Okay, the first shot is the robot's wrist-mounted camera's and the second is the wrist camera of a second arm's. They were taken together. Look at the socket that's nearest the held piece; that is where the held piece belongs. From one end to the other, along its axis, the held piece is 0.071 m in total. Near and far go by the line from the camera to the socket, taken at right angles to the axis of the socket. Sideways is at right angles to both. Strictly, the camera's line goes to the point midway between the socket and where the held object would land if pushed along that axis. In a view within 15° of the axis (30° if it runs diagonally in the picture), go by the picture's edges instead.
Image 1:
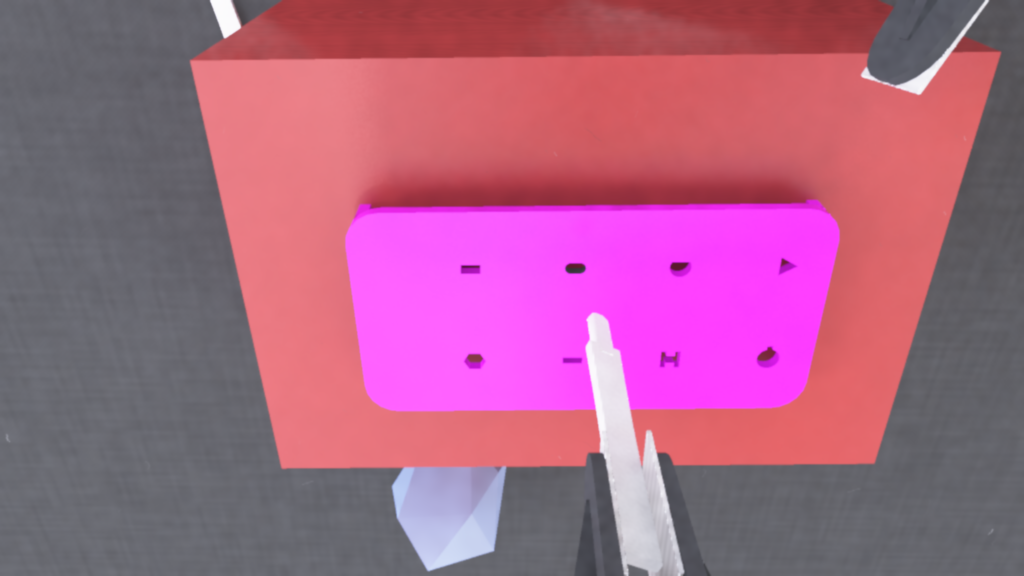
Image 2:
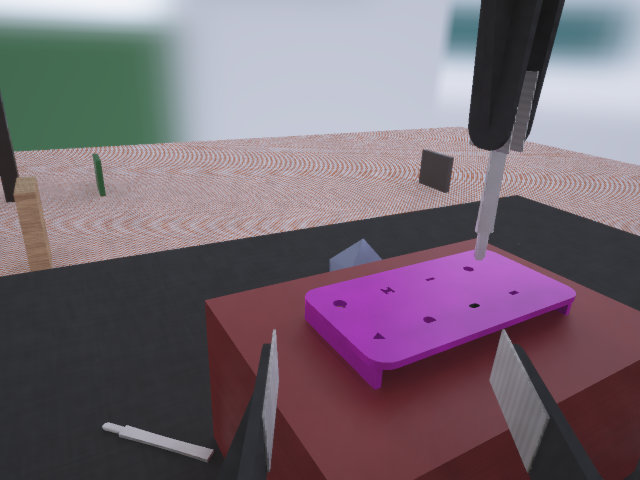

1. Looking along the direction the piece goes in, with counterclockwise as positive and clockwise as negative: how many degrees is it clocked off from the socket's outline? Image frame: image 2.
-25°

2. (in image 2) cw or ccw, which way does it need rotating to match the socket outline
ccw

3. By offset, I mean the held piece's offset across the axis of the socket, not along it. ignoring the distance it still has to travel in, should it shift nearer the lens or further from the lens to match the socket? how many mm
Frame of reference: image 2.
further from the lens, 2.9 mm

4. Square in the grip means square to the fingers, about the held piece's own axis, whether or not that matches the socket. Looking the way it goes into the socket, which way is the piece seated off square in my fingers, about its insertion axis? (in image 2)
Clockwise

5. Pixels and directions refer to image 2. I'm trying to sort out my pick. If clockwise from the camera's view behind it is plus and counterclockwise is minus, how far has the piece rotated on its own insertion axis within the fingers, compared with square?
24°

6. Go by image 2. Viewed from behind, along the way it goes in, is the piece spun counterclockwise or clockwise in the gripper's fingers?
clockwise

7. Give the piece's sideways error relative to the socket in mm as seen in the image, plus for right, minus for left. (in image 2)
-1.8 mm

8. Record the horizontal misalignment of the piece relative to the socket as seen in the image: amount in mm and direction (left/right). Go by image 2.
1.8 mm left

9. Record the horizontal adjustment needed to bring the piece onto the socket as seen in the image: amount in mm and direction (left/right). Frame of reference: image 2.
1.8 mm right
